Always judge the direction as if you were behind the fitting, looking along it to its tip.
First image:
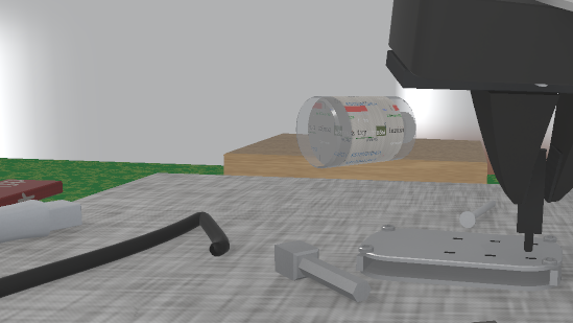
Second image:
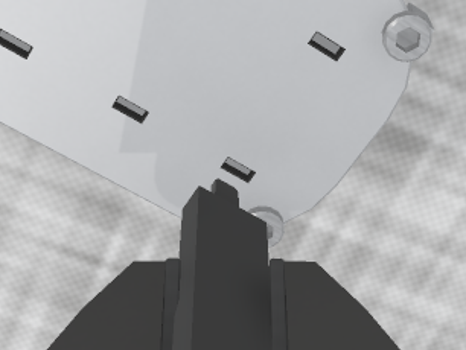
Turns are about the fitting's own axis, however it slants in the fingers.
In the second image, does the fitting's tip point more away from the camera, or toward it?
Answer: Away
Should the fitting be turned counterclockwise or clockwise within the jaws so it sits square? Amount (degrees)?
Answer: 32° counterclockwise
